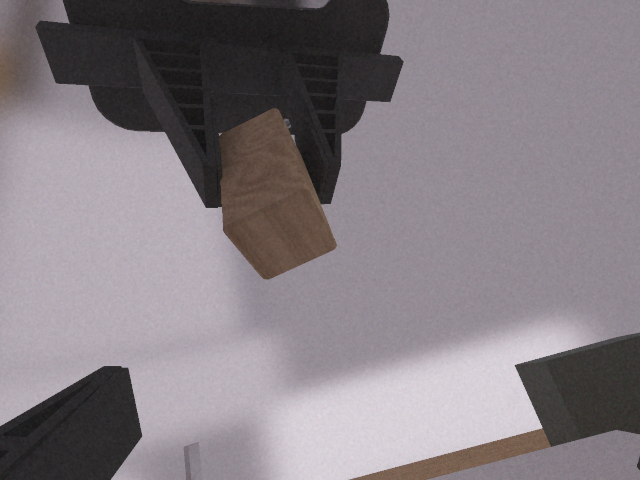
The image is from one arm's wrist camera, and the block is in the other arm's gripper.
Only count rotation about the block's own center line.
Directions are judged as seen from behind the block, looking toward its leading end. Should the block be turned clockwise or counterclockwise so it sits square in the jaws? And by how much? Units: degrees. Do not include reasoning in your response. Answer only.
Counterclockwise, 30°
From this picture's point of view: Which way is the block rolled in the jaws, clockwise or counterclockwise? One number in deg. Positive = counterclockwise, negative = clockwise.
30
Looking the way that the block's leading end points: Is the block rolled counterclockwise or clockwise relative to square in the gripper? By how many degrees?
Clockwise, 30°
